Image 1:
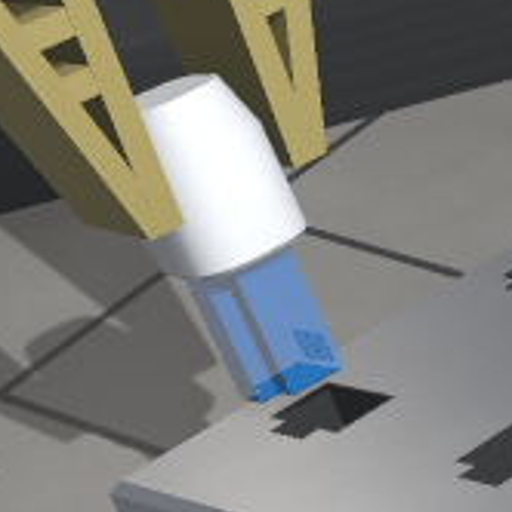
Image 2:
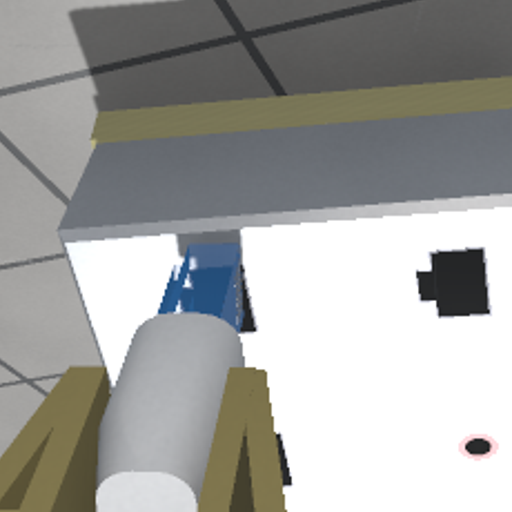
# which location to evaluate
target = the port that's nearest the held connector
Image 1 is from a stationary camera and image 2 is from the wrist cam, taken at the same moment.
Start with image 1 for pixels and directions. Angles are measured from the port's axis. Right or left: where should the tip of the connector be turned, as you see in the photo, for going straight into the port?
left
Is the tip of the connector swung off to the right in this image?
Yes.
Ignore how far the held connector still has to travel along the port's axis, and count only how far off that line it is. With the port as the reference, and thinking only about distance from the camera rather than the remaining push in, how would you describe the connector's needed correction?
Closer to the camera
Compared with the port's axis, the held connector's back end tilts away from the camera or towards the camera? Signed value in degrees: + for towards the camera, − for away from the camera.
-6
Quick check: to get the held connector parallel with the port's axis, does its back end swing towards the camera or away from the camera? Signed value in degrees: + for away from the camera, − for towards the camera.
-6
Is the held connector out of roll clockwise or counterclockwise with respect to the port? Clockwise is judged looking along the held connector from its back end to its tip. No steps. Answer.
clockwise
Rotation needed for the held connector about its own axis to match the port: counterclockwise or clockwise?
counterclockwise
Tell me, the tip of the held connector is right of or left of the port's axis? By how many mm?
left, 2.3 mm
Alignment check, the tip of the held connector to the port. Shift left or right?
right
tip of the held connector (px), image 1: (296,378)
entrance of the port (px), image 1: (332,407)
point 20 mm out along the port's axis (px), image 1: (262,237)
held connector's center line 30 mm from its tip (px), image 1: (175,122)
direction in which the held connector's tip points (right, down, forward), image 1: [0.35, 0.88, 0.32]
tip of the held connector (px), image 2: (217,279)
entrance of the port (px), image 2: (223,301)
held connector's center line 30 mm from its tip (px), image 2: (157,493)
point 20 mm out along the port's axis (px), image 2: (192,443)
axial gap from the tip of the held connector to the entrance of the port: 2.2 mm
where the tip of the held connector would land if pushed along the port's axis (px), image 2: (220,266)
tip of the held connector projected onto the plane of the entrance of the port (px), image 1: (303,396)
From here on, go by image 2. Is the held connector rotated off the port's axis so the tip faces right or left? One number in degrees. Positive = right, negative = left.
2
